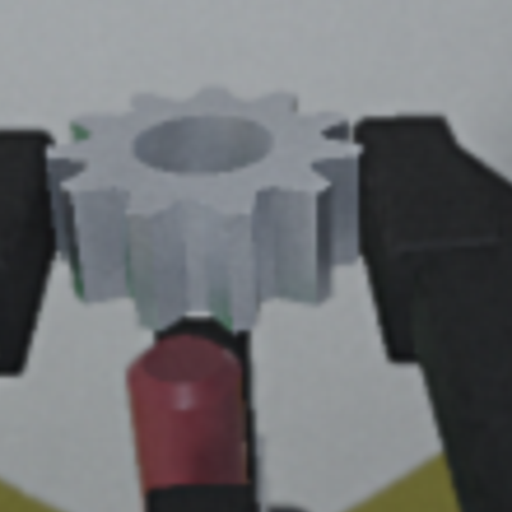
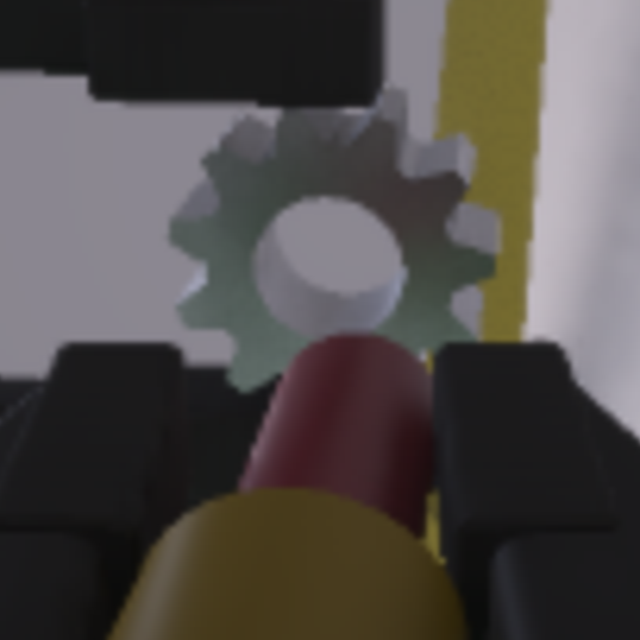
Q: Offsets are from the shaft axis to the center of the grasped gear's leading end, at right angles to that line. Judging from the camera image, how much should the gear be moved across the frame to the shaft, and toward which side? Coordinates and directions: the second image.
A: 6 mm toward the right
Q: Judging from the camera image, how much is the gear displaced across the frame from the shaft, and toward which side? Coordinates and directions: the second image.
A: 6 mm toward the left
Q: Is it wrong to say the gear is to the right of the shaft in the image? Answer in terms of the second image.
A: Yes
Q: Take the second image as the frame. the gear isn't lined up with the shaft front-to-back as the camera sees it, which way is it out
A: forward, toward the camera
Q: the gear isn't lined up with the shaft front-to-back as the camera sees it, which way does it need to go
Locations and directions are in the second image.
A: back, away from the camera
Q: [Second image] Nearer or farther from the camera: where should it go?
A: farther
